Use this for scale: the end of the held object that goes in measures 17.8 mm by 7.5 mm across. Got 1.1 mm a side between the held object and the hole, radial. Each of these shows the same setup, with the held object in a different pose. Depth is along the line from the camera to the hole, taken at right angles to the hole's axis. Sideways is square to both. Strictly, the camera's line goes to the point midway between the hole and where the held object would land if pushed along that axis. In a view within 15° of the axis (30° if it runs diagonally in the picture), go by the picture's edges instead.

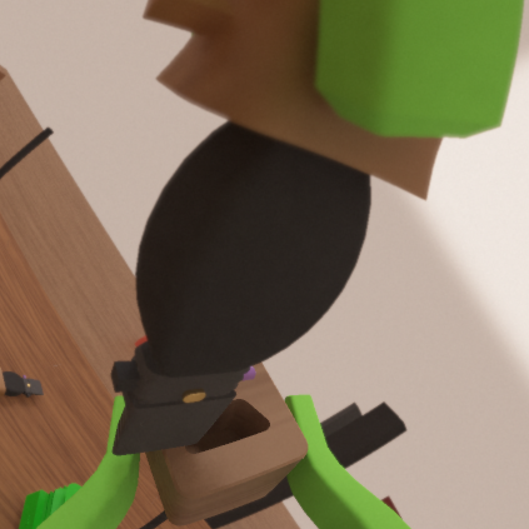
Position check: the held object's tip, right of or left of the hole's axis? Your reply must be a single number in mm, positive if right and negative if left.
-13.9
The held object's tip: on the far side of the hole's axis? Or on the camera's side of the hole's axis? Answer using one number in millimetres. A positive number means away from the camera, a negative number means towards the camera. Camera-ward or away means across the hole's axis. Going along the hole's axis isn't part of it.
-8.5
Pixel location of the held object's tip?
[151, 434]

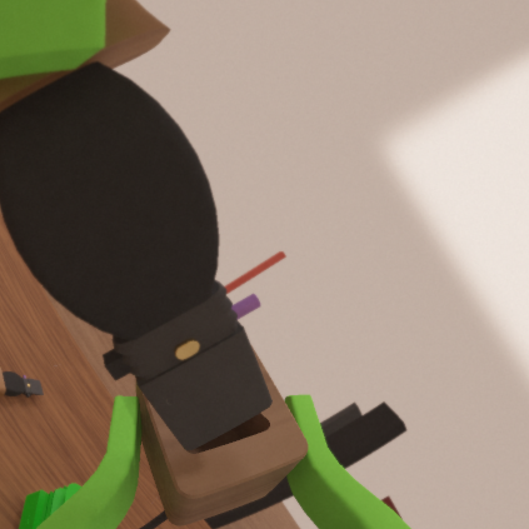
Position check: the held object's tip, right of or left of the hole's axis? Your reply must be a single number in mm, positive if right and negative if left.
-0.5
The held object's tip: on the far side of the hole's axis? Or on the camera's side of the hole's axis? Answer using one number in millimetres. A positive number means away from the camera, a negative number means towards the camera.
-5.1
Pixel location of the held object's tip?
[223, 416]

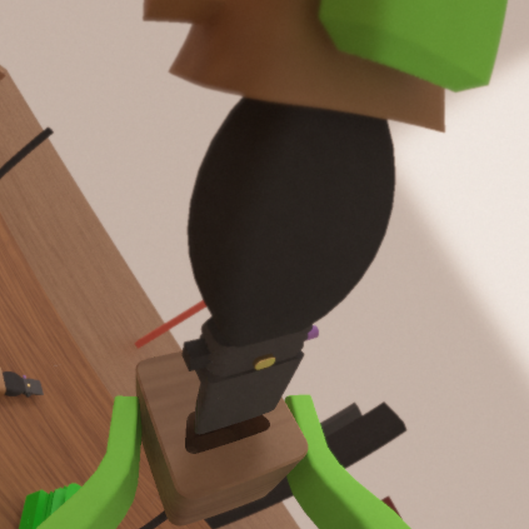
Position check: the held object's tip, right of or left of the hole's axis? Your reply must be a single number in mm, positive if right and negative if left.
0.0
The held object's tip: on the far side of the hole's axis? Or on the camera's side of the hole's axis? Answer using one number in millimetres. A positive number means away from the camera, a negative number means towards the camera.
0.0
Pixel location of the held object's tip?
[229, 408]

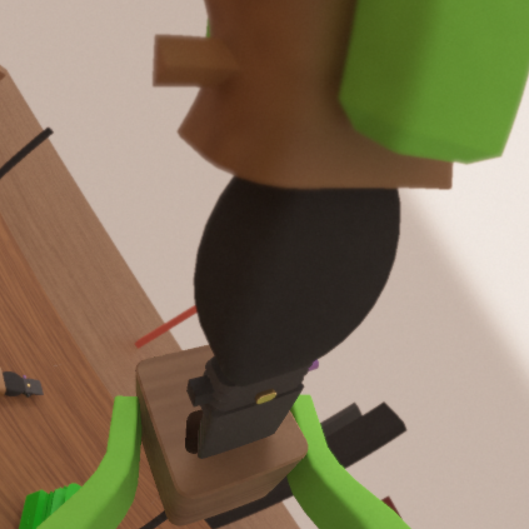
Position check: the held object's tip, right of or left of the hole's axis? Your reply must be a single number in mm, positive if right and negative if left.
2.3
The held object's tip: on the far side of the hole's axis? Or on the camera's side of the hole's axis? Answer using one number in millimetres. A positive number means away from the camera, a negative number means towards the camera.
-2.3
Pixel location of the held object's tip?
[231, 432]

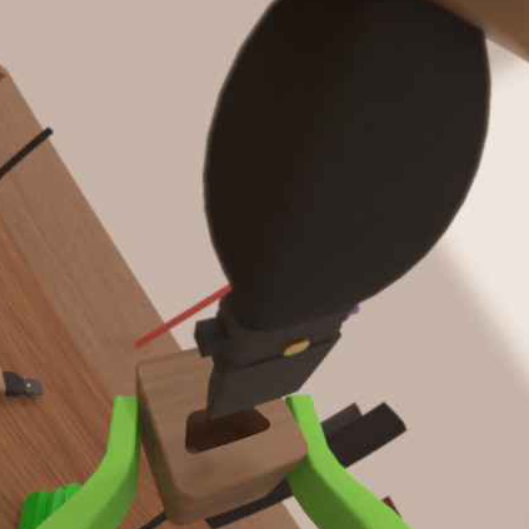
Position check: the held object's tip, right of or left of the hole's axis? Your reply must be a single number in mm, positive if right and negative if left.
1.7
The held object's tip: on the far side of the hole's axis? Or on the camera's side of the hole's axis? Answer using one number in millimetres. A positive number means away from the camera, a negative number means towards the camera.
-1.8
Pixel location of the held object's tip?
[247, 388]

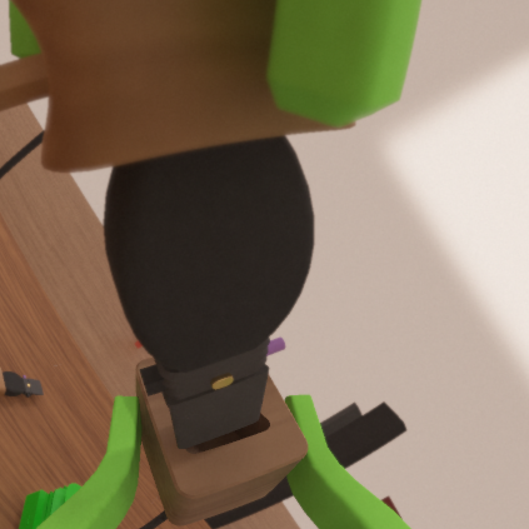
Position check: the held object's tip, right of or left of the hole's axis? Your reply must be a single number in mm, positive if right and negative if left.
-2.1
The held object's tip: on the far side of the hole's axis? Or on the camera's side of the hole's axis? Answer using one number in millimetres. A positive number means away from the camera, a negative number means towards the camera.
-2.2
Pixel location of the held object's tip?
[213, 421]

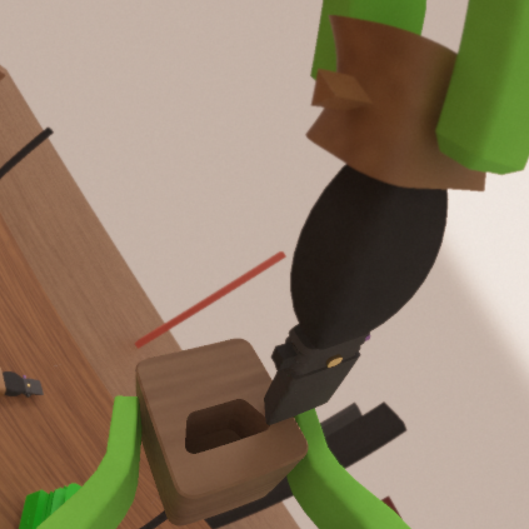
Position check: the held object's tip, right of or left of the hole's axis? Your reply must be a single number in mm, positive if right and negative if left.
11.5
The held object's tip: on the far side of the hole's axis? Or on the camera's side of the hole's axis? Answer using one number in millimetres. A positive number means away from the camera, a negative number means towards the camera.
13.3
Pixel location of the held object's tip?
[291, 402]
